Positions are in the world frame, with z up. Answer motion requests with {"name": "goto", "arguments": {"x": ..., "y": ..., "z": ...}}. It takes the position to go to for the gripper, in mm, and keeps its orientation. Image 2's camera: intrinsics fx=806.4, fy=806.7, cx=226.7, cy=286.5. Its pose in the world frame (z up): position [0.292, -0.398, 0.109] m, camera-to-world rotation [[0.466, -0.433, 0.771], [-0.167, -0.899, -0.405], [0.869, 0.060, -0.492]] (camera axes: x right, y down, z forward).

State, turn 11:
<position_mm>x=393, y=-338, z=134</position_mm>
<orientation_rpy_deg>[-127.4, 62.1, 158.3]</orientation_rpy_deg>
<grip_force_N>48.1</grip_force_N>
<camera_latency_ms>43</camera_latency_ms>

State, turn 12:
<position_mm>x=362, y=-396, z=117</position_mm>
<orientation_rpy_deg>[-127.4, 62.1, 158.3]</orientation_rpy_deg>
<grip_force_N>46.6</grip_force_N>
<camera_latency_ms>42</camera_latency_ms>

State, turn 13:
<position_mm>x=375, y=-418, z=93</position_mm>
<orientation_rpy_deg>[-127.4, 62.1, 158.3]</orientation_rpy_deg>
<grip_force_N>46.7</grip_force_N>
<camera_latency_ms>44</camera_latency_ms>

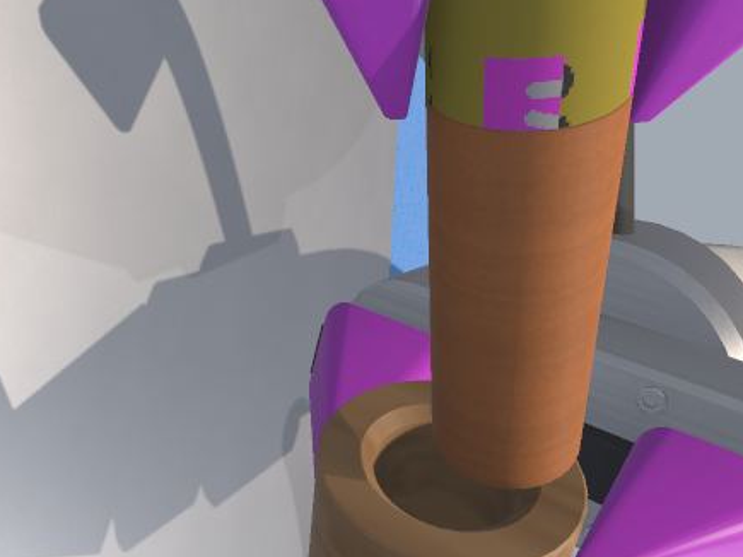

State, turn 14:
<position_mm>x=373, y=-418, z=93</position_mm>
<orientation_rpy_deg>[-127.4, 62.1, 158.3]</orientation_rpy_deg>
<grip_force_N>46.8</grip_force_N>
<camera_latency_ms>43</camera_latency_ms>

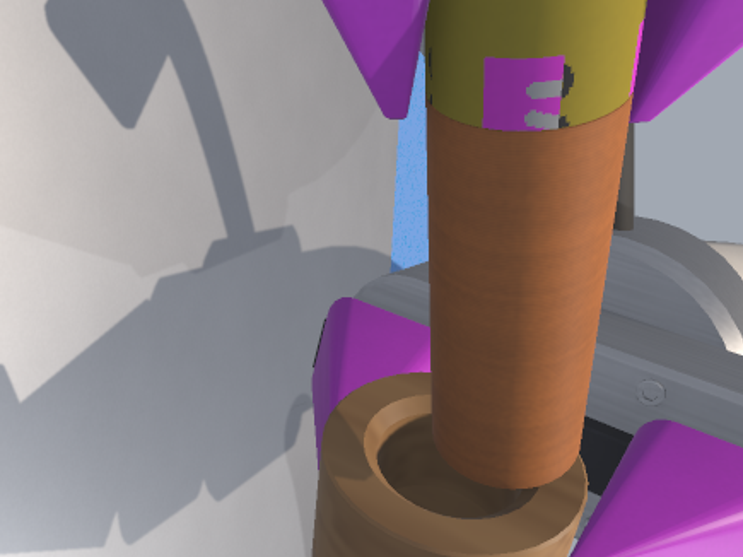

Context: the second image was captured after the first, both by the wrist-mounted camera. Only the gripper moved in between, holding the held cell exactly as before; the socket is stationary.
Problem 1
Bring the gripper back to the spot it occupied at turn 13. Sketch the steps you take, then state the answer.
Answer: Now at x=373, y=-418, z=93
Move by x=2, y=0, z=0
x: 373 + 2 = 375
y: -418 + 0 = -418
z: 93 + 0 = 93
Final answer: {"name": "goto", "arguments": {"x": 375, "y": -418, "z": 93}}
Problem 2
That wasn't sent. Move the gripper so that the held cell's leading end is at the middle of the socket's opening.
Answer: {"name": "goto", "arguments": {"x": 372, "y": -421, "z": 86}}
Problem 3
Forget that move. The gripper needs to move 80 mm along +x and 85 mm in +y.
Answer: {"name": "goto", "arguments": {"x": 453, "y": -333, "z": 93}}
